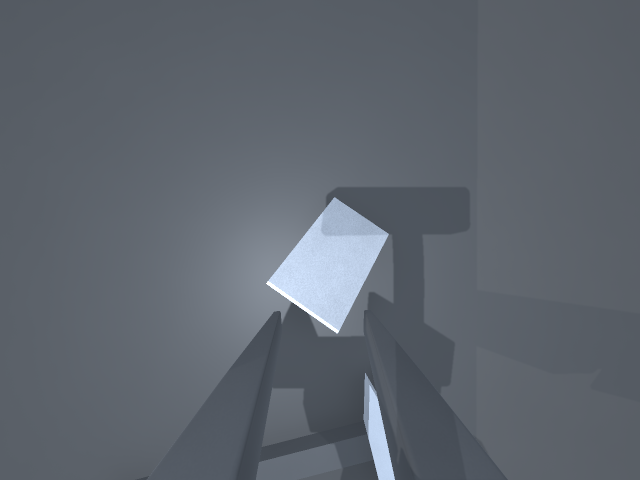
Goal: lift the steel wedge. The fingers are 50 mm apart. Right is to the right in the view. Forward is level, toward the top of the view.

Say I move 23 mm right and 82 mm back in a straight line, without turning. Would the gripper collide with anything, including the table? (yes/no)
no
